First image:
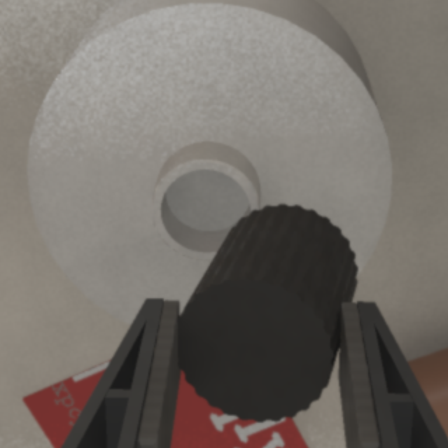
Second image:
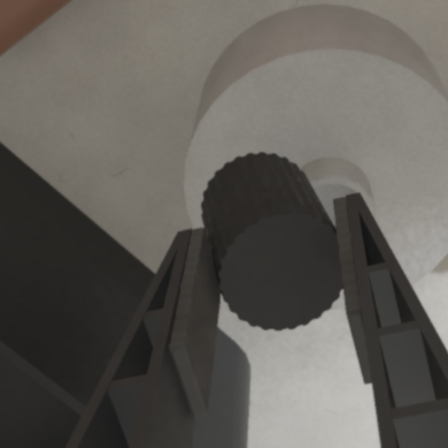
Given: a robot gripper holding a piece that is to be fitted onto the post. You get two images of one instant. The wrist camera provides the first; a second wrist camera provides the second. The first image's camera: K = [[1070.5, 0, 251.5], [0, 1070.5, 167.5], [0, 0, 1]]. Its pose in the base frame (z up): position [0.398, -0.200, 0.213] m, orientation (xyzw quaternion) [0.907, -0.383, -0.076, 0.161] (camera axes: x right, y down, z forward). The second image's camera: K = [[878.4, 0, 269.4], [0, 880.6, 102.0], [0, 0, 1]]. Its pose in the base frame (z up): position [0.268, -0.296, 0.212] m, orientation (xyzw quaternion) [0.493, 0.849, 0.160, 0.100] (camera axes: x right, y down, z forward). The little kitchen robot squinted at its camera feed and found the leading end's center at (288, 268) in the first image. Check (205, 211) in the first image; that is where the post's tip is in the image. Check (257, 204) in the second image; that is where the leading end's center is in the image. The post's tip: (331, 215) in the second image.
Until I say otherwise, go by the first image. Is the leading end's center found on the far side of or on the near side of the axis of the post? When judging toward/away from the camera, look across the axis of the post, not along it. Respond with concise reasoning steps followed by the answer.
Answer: The first image: leading end at (288, 268), post at (205, 211)
The second image: leading end at (257, 204), post at (331, 215)
Let g be the gap along the axis, d the offset away from the first image's camera, and s the offset to the right in the first image
s ≈ 14.2 mm
In the first image it looks 7.5 mm out along the axis: 0.39 g + 0.92 d - 0.09 s = 7.5
In the second image it looks -3.7 mm out along the axis: 0.49 g - 0.87 d + 0.08 s = -3.7
Solving: g = 4.0 mm, d = 7.8 mm
Final answer: Far side

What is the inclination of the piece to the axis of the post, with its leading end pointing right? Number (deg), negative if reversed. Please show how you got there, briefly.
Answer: Leading end at (288, 268)
20 mm back along its center line: (264, 325)
If it were straight, that would be at (291, 327)
The difference has a component of 27.0 px left
At about 6.72 px/mm, that's 27.0 / 6.72 = 4.0 mm
Its back end leans asin(4.0 / 20) = 12° that way, so its leading end points right
Final answer: 12

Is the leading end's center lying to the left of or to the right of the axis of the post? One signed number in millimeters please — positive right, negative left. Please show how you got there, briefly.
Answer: Leading end at (288, 268), post at (205, 211)
Gap along the axis ≈ 4.1 mm
Pushed straight on, it lands at (288, 257)
Its miss has a component of 84.5 px right
Scale that way ≈ 5.94 px/mm
Offset = 84.5 / 5.94 = 14.2 mm
Final answer: 14.2
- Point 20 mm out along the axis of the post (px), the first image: (198, 263)
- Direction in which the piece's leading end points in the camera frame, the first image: [0.21, -0.34, 0.92]
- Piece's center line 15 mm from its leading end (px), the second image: (270, 238)
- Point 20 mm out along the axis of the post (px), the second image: (337, 267)
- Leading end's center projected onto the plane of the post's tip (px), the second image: (257, 195)

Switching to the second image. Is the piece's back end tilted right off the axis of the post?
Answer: Yes

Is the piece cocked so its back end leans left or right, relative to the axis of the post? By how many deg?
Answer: 11 deg right
